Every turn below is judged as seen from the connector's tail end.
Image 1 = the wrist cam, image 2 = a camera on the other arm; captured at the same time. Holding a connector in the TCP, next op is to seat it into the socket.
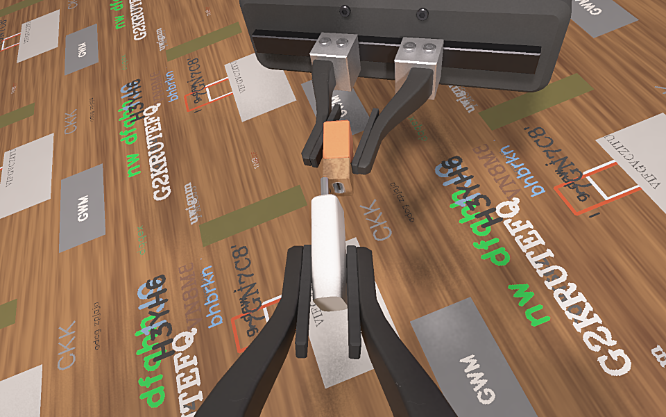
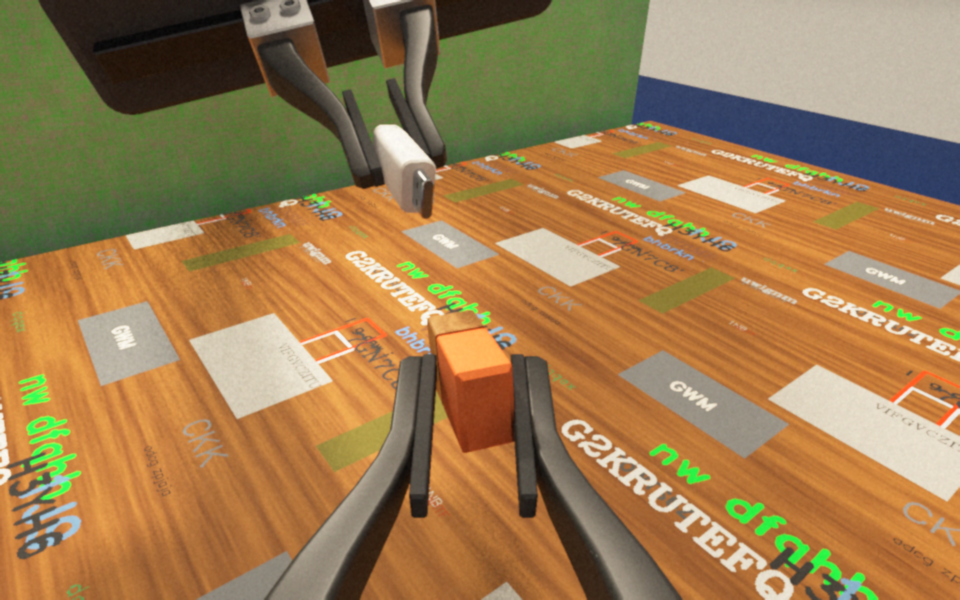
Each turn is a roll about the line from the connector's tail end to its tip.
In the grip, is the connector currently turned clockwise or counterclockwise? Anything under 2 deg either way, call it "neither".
Counterclockwise
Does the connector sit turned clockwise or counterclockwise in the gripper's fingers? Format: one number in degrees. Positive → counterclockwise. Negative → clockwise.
+16
